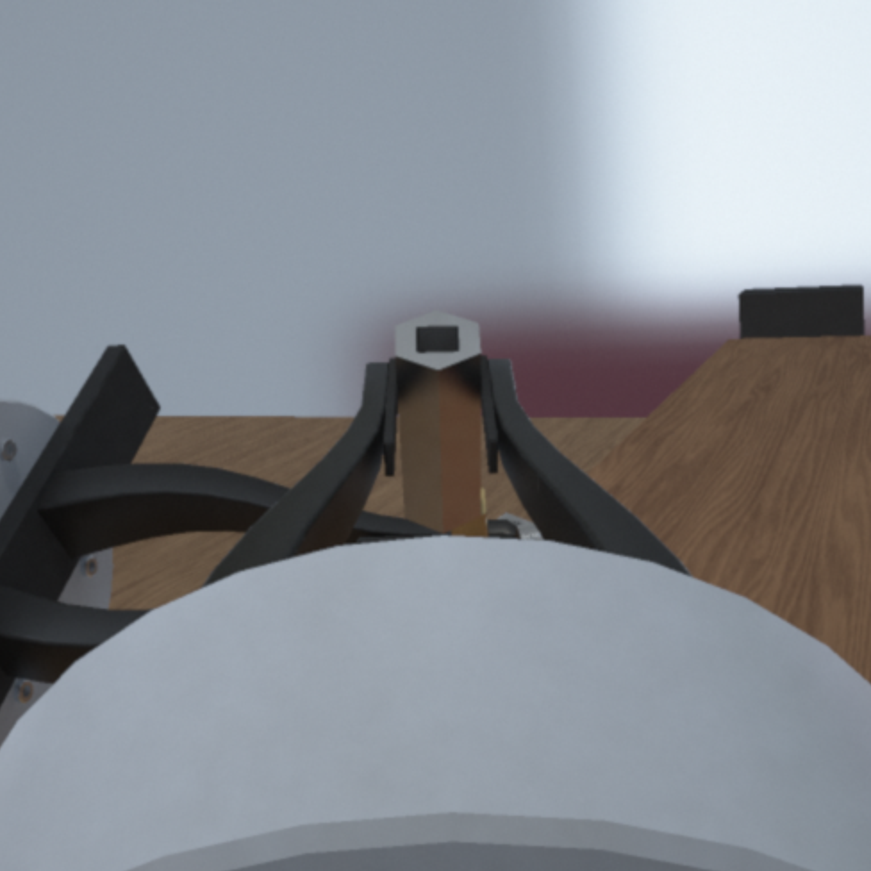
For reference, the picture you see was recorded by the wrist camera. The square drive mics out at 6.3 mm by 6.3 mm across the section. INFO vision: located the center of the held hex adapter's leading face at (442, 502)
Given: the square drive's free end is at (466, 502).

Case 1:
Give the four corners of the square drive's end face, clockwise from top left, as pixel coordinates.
(448, 490), (484, 488), (486, 514), (449, 516)
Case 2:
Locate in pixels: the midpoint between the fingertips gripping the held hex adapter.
(438, 371)
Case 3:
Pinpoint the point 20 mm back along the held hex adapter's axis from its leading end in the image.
(439, 416)
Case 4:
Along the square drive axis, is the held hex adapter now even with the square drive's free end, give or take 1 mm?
Yes
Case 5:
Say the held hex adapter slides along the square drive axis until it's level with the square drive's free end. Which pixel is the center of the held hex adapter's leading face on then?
(442, 504)
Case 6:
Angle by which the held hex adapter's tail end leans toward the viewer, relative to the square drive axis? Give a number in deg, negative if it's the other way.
0
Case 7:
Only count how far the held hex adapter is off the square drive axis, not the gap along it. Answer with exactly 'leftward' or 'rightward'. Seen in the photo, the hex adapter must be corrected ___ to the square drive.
rightward
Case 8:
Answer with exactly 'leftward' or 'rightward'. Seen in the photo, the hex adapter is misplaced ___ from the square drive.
leftward
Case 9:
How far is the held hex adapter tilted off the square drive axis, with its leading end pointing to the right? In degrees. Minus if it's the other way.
-4
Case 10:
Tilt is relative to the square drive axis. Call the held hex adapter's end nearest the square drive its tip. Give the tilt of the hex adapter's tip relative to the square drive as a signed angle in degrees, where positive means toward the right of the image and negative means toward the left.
-4°
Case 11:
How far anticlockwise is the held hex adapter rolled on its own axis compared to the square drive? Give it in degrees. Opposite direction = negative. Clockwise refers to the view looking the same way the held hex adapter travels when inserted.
0
